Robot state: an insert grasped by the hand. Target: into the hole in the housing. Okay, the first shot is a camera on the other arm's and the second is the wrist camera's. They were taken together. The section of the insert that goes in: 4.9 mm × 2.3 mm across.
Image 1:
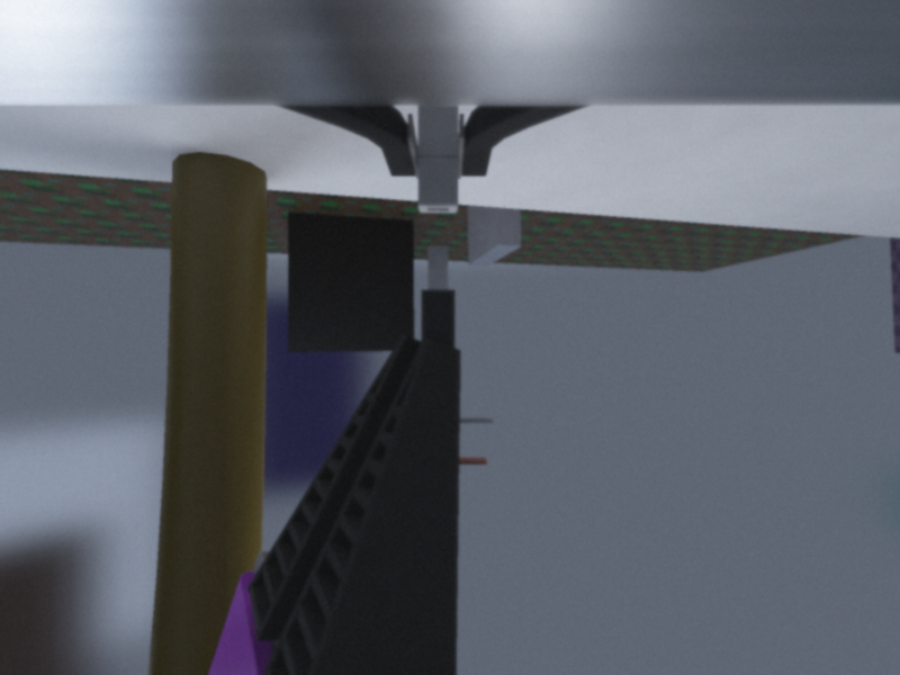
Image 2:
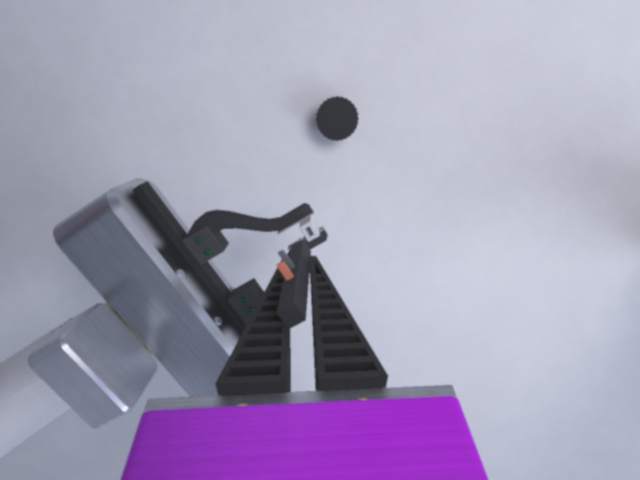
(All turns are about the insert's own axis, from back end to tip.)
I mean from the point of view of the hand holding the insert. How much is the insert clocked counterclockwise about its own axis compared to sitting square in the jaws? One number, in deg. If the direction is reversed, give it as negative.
+31

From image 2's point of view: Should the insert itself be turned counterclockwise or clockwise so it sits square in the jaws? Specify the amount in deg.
clockwise, 31 degrees
